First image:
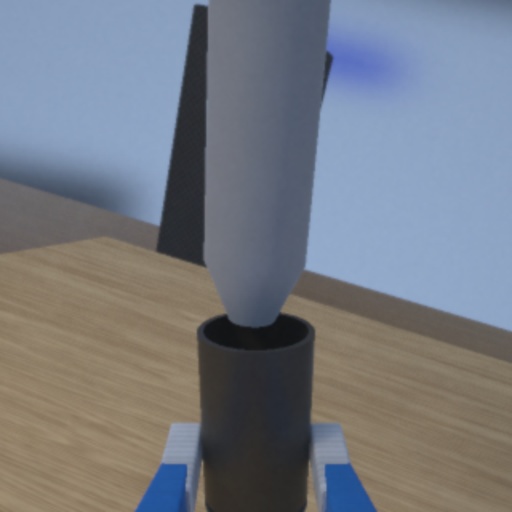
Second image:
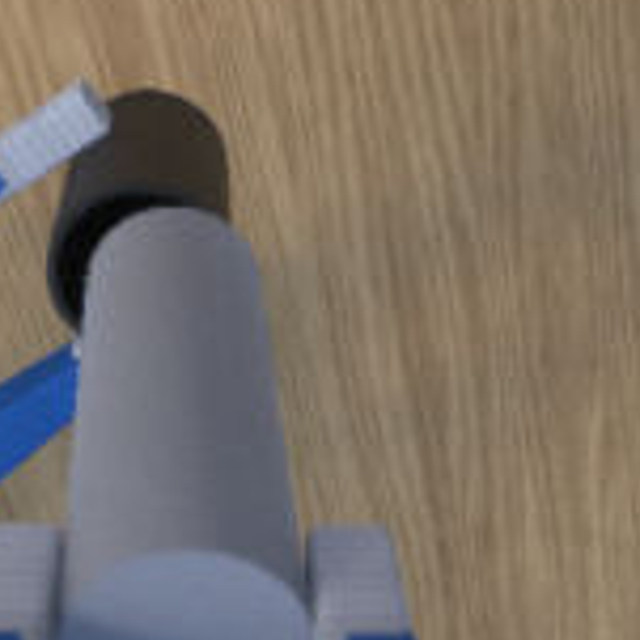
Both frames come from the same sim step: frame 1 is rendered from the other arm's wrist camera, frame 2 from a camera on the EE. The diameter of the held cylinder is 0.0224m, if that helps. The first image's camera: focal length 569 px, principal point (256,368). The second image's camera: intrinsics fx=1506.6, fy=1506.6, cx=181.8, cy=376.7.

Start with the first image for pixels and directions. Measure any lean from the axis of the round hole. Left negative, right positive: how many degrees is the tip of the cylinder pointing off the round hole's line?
-3°
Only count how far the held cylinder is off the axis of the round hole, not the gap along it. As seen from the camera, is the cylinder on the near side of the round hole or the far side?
far
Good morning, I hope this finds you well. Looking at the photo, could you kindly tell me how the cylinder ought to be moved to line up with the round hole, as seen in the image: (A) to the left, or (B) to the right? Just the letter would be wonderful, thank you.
B
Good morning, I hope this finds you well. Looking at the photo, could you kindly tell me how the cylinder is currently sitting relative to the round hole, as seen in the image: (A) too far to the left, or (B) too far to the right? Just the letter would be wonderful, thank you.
A
